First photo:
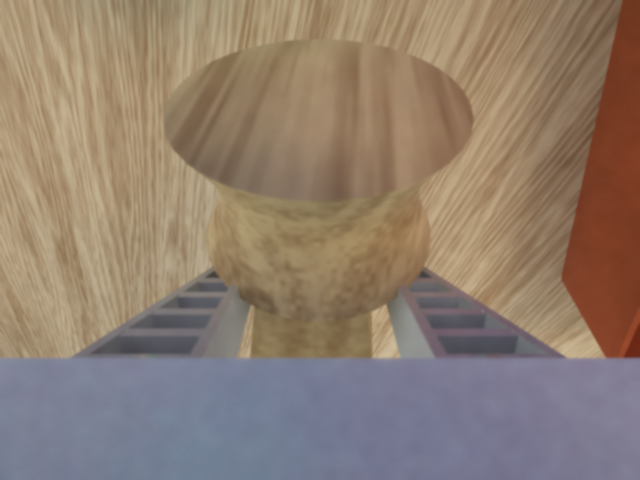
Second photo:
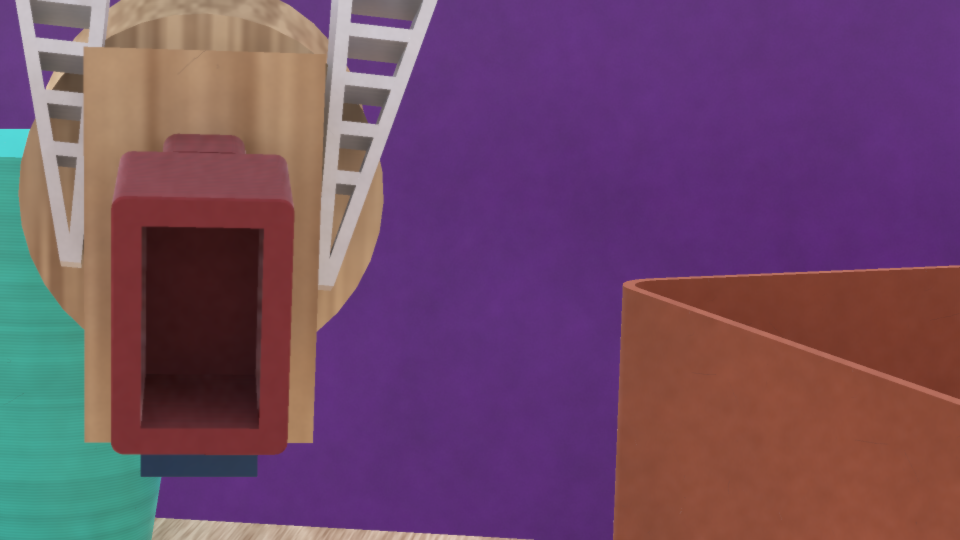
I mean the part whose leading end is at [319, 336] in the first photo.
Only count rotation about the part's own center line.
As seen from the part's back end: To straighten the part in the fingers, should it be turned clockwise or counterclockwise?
Counterclockwise

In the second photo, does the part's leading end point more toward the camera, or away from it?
Toward
